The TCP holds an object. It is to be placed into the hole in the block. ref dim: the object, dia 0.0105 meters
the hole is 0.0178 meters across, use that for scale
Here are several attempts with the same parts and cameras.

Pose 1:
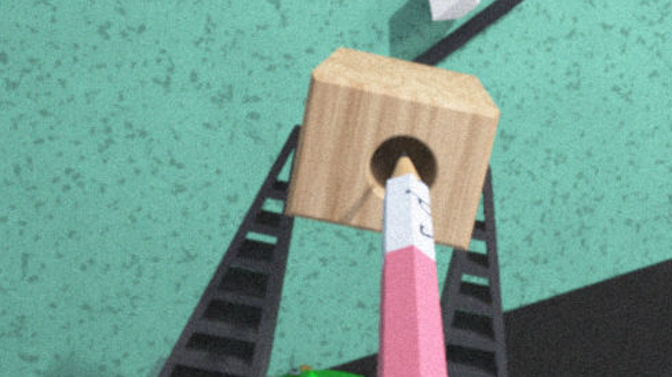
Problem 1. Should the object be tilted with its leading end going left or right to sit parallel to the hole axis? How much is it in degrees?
Right, 1°
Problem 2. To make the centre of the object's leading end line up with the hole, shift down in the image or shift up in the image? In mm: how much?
Down, 5 mm
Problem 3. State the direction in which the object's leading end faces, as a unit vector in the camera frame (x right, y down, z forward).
[-0.05, -0.36, 0.93]

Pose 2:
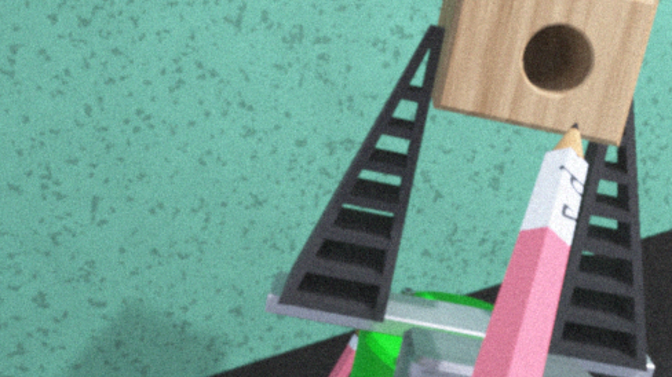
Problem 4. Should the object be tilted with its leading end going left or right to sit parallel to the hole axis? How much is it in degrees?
Left, 17°
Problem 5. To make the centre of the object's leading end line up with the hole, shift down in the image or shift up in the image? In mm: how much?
Up, 15 mm
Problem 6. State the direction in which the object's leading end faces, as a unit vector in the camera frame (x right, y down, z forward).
[0.26, -0.41, 0.87]

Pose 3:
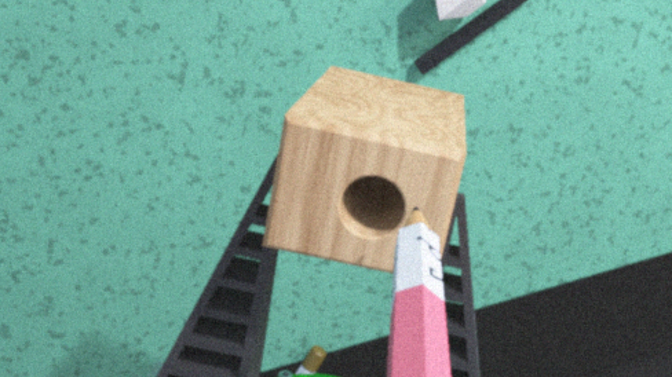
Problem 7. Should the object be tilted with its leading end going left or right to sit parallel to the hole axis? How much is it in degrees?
Right, 3°
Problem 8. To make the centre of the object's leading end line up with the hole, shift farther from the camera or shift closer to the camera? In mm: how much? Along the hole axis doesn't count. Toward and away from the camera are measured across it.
Farther, 6 mm
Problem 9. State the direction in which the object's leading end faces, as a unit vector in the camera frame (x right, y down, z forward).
[-0.03, -0.25, 0.97]

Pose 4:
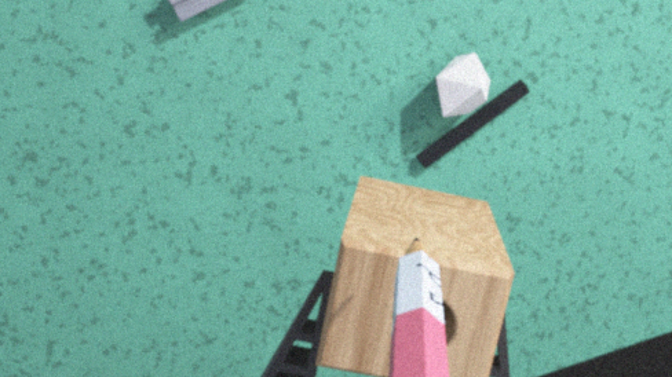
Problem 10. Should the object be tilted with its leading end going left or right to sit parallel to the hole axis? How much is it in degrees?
0°
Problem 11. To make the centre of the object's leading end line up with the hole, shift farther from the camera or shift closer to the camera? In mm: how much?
Farther, 29 mm
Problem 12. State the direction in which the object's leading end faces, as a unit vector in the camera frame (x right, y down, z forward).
[-0.03, -0.19, 0.98]

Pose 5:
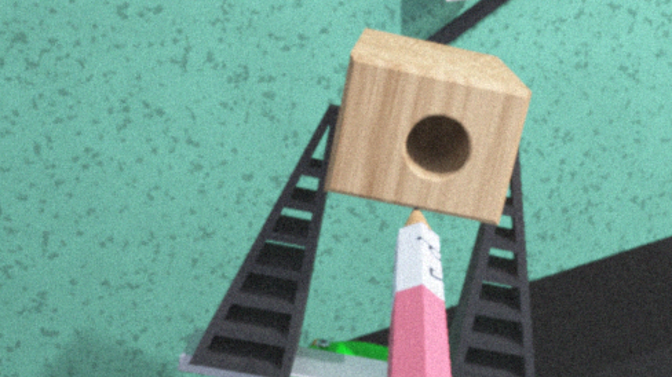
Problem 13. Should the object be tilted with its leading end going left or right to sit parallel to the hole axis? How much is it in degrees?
Left, 1°
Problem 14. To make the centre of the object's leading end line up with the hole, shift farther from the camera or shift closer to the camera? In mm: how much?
Closer, 13 mm
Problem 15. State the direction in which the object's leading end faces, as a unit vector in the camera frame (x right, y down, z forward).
[-0.03, -0.25, 0.97]

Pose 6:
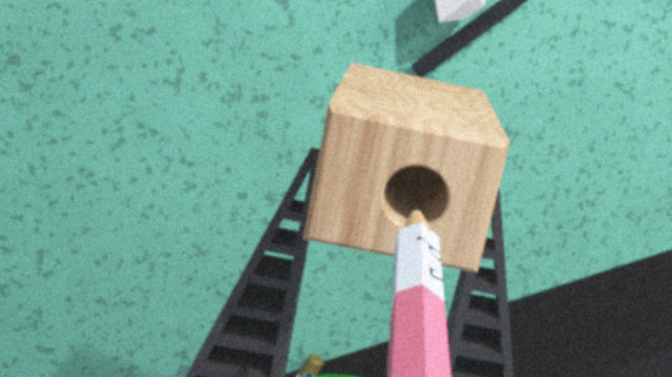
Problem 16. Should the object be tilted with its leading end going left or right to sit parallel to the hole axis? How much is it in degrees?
0°
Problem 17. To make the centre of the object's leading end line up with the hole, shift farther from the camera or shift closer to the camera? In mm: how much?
0 mm
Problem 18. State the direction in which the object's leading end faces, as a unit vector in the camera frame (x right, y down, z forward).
[-0.03, -0.25, 0.97]

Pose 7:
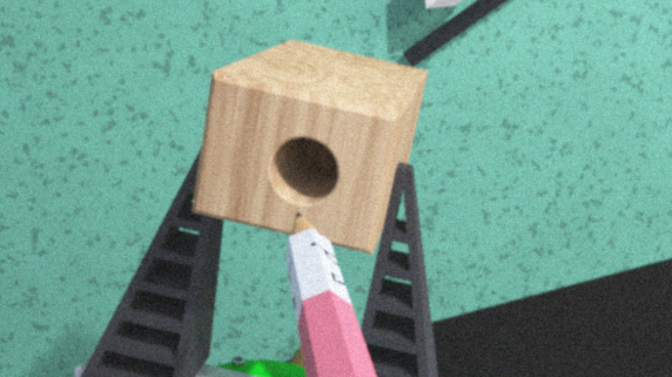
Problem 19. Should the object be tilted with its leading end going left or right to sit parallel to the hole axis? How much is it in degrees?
Right, 19°
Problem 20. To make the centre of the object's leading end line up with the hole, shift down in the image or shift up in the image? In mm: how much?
Up, 10 mm
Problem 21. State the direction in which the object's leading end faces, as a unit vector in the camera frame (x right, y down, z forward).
[-0.25, -0.24, 0.94]

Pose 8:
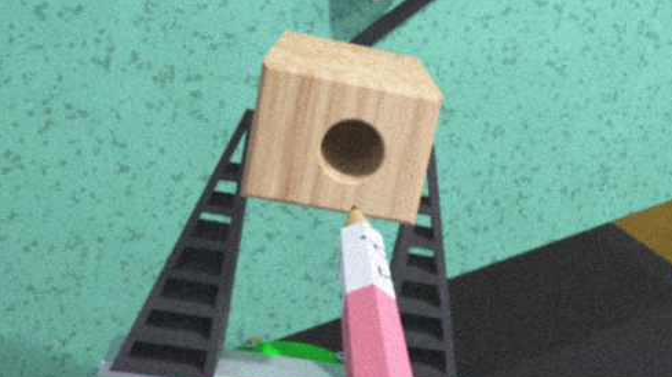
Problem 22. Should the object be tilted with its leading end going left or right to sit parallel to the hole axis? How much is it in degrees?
Right, 2°
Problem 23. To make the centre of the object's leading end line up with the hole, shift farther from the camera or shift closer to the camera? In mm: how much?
Closer, 10 mm
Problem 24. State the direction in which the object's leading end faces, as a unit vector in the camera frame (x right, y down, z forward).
[-0.15, -0.25, 0.96]
